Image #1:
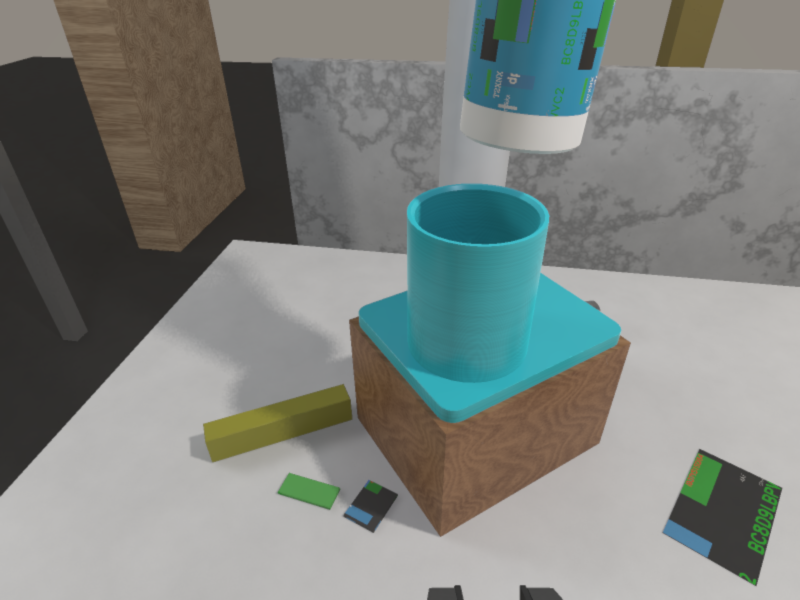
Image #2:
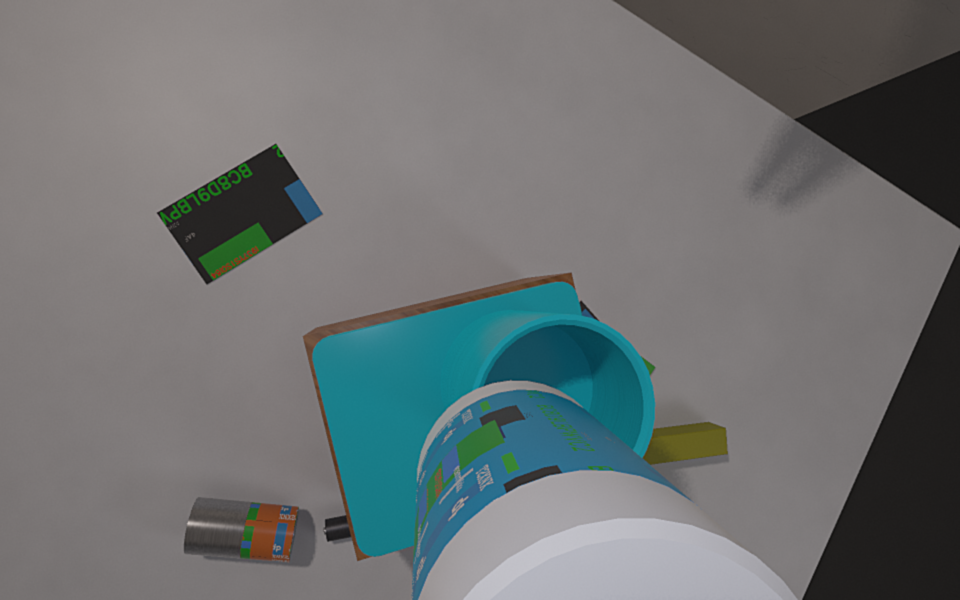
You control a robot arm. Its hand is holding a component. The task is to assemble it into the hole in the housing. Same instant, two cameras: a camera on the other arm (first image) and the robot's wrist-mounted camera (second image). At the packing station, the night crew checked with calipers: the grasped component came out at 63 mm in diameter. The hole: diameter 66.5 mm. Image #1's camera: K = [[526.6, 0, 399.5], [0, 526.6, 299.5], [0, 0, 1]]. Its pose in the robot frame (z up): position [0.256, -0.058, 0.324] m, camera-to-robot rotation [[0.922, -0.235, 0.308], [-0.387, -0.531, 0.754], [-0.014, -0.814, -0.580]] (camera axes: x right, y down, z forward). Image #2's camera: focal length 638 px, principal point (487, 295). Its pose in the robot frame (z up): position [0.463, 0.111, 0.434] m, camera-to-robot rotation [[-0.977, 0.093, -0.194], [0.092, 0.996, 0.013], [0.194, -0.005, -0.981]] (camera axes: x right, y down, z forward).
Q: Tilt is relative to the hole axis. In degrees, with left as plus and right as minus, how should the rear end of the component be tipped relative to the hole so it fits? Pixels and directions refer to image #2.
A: -5.8°

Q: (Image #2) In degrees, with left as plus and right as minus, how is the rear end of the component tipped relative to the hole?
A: +5.8°

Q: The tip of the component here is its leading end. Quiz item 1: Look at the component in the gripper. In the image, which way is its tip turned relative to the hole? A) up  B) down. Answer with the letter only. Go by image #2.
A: A

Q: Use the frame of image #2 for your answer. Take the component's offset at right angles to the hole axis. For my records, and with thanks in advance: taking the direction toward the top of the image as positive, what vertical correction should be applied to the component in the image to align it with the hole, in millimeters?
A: +14 mm
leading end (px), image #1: (518, 137)
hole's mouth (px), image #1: (477, 211)
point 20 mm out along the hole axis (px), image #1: (479, 175)
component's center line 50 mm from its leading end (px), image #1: (538, 31)
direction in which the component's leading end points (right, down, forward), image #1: [-0.07, 0.85, 0.52]
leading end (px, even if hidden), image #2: (514, 475)
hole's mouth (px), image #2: (565, 411)
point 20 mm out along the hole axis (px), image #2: (583, 421)
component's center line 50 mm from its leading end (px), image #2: (541, 538)
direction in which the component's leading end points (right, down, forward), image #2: [-0.09, -0.03, 0.99]
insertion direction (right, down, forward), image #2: [-0.19, 0.01, 0.98]
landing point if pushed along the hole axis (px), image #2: (494, 452)
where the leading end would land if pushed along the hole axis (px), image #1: (511, 193)
